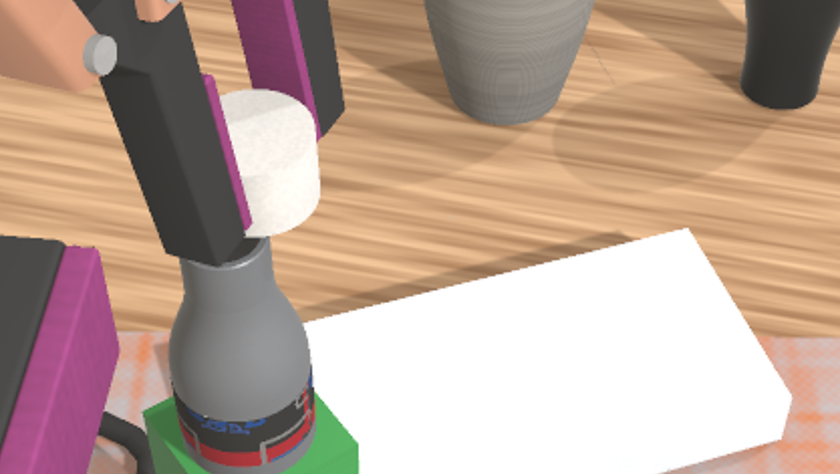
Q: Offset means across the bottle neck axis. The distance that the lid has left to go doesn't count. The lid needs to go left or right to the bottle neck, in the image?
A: Left

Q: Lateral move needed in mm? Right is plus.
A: -6 mm

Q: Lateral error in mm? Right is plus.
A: 6 mm

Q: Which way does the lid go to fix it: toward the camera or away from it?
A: Toward the camera, 6 mm.

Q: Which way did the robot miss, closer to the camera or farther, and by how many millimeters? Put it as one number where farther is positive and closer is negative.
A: +6 mm

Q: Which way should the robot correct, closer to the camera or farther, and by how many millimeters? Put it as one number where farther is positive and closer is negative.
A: -6 mm
